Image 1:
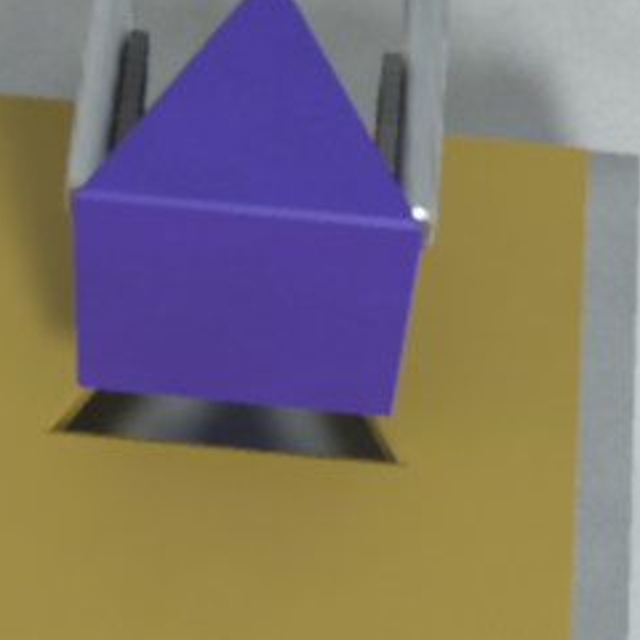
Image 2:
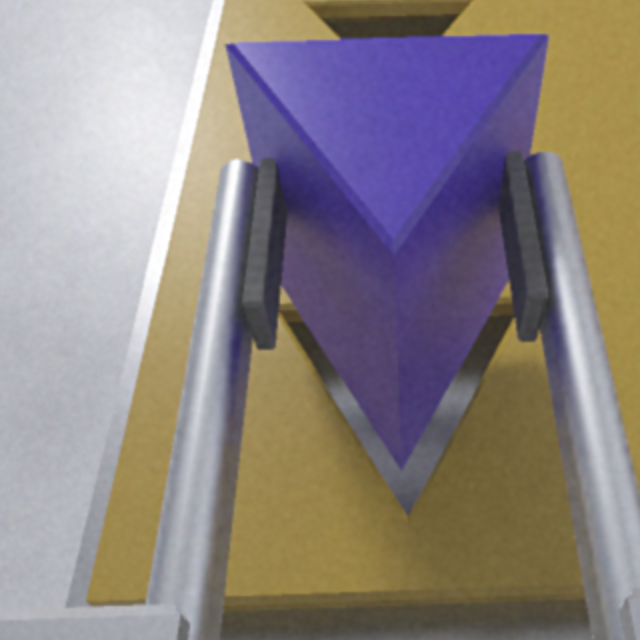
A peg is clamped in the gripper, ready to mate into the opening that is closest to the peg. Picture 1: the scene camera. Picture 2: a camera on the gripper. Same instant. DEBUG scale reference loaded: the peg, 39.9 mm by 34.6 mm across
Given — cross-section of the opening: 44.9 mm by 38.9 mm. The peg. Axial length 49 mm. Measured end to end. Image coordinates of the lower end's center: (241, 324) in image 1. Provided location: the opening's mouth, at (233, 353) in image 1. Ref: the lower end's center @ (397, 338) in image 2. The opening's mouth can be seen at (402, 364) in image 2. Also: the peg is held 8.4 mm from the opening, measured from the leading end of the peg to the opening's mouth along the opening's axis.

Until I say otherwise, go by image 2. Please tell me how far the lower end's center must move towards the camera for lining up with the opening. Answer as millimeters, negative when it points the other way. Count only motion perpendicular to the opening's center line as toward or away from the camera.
0
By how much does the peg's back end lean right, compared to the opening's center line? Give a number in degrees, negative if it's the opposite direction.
0
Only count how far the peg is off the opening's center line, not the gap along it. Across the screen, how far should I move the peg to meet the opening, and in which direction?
1 mm to the right
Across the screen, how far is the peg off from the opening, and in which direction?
1 mm to the left
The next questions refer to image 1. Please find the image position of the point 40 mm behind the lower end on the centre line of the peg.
(253, 166)
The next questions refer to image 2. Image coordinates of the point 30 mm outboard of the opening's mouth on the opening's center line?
(400, 253)
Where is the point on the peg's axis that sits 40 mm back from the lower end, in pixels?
(391, 156)
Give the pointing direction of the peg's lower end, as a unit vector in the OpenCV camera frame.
[0.01, 0.64, 0.77]
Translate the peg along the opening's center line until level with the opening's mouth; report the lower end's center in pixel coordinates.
(398, 365)
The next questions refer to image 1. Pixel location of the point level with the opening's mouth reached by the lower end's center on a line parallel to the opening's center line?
(239, 354)
